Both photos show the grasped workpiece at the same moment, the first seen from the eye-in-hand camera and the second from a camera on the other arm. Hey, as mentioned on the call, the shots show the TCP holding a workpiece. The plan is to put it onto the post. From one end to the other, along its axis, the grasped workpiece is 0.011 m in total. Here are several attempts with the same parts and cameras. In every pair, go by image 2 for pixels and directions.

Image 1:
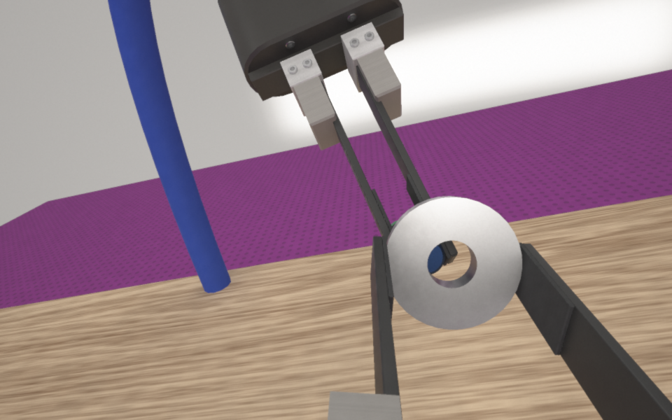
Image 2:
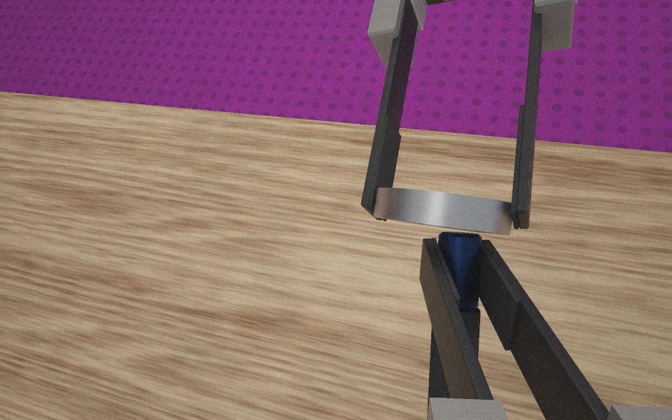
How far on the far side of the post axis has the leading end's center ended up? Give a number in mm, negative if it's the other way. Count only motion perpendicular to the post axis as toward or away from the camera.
1.5
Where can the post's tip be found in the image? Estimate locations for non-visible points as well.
(460, 233)

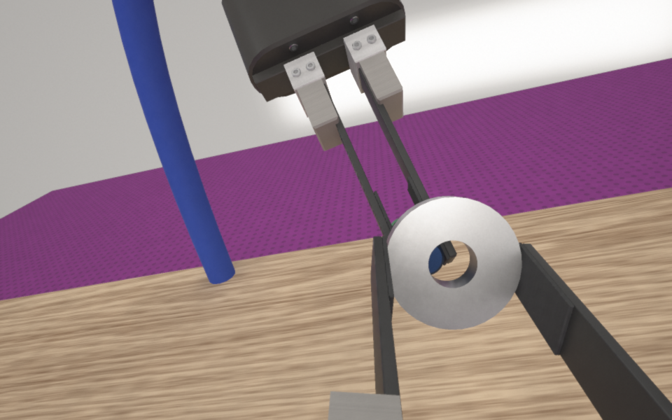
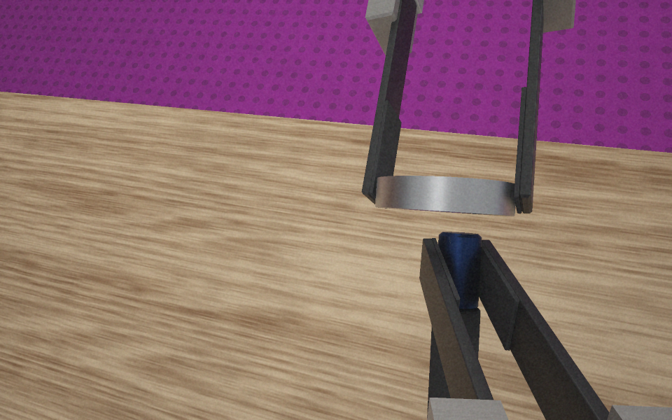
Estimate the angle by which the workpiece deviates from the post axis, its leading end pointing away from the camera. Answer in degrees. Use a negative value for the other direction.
0
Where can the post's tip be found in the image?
(460, 233)

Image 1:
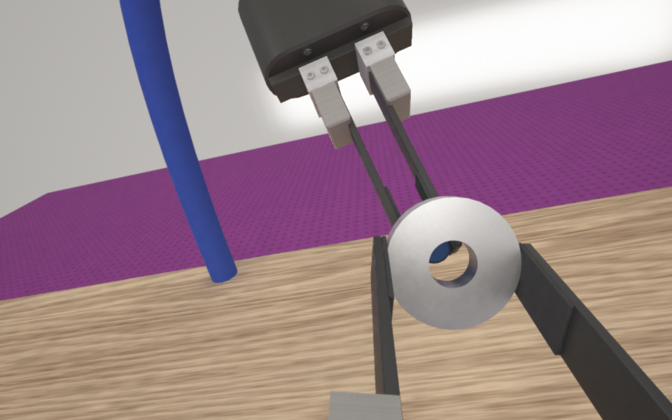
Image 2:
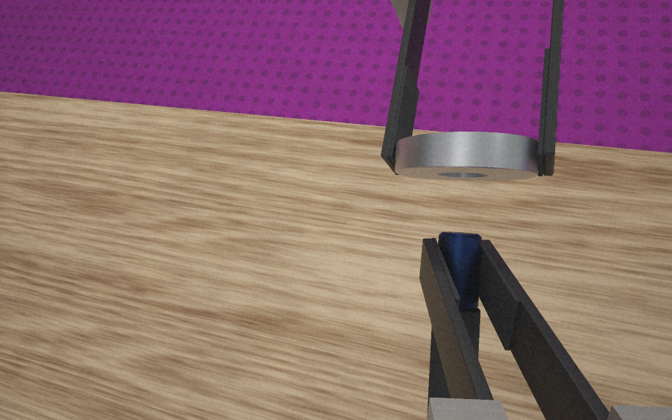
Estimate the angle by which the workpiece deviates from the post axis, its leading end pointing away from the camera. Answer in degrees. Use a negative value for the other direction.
0
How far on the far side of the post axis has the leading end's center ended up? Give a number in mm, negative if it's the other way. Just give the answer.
0.9
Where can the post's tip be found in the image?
(460, 233)

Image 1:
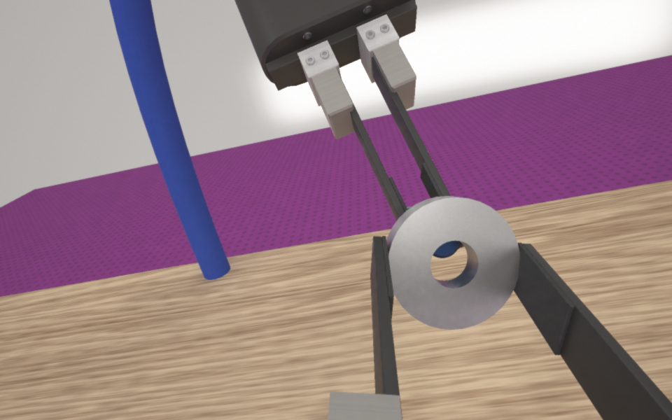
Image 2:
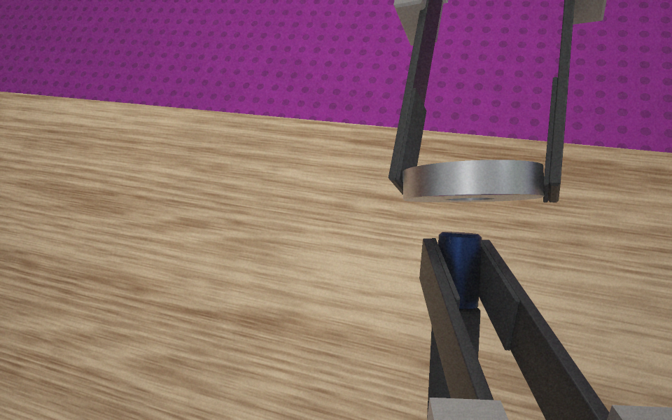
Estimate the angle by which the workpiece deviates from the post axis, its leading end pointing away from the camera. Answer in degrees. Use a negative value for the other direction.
-1
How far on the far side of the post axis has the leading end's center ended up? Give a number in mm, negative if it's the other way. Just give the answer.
4.6
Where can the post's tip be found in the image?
(460, 233)

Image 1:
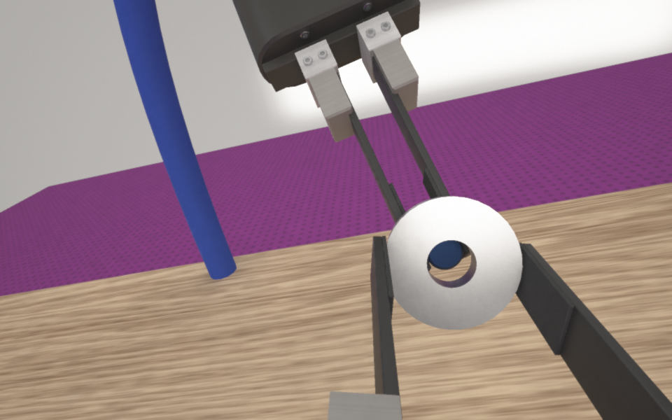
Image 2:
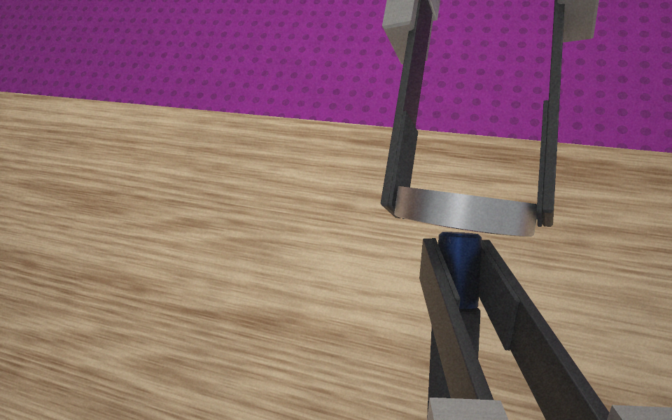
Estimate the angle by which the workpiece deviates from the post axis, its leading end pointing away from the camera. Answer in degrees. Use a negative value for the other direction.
3
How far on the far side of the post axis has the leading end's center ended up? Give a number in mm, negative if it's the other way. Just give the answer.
2.1
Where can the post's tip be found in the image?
(460, 233)

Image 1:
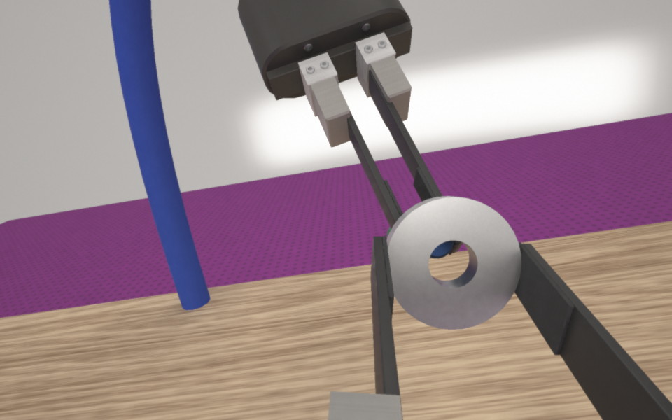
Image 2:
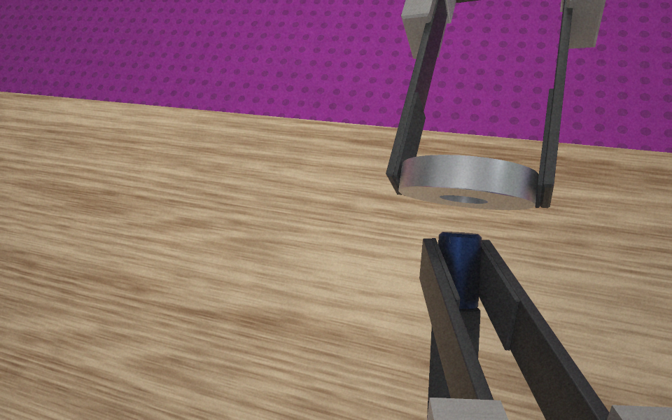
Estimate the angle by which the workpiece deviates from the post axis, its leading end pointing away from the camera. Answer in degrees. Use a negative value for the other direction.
-6
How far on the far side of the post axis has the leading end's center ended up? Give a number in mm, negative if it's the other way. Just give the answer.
6.4
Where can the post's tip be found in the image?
(460, 233)
